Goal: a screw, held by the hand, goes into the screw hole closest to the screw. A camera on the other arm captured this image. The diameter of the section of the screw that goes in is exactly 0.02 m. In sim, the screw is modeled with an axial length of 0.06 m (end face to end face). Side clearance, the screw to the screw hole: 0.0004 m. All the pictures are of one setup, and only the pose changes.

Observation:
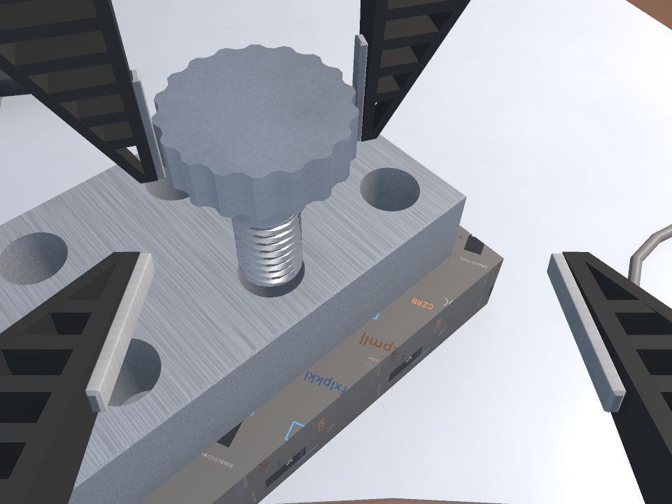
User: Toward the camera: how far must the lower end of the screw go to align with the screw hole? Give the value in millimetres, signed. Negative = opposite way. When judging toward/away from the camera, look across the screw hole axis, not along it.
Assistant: 0

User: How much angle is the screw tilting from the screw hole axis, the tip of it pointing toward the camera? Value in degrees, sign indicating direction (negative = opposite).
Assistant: 0

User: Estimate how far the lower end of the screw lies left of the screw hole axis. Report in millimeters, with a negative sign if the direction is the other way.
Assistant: 0

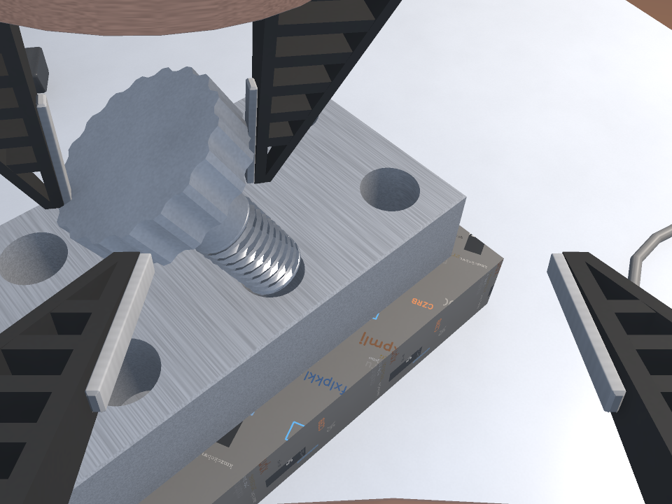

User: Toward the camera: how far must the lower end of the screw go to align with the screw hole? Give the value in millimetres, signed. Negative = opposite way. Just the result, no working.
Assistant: -4

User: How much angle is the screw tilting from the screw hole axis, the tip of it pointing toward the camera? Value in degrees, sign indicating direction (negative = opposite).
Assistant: -4

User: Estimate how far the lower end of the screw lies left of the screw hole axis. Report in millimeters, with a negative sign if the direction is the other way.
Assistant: -1

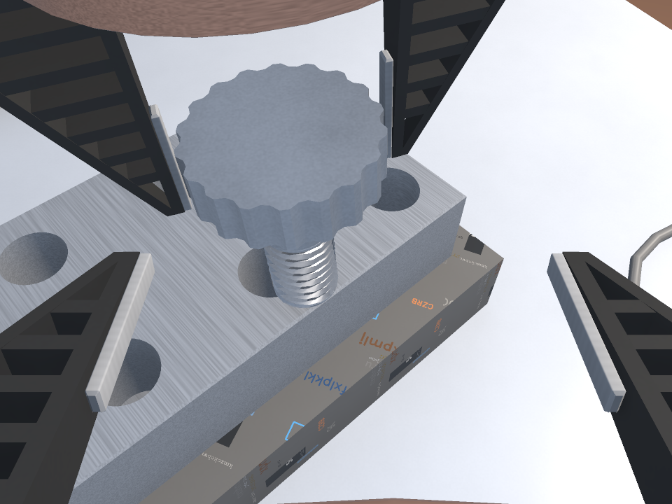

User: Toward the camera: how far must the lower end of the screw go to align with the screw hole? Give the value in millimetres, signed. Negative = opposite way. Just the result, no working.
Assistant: -9

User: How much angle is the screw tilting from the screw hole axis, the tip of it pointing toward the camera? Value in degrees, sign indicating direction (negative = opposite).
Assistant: -1

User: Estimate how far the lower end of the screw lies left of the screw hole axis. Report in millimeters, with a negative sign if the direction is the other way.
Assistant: -10

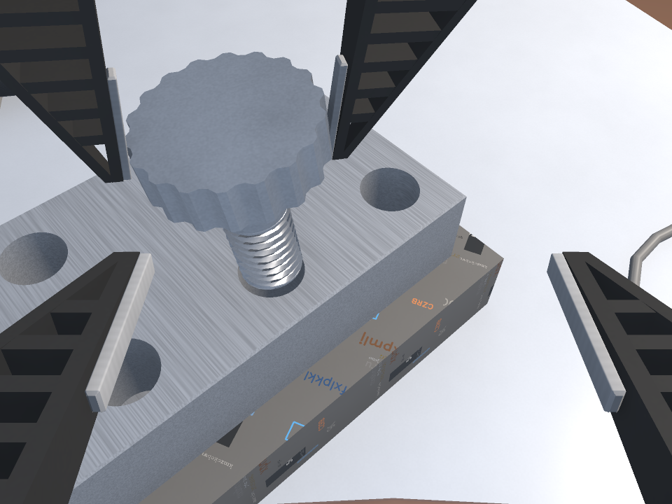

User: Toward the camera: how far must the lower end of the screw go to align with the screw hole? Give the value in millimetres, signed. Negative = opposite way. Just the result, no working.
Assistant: 0

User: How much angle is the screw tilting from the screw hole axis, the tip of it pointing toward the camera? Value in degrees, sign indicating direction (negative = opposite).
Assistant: -1

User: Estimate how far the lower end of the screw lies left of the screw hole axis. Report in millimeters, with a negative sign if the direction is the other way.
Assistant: 0
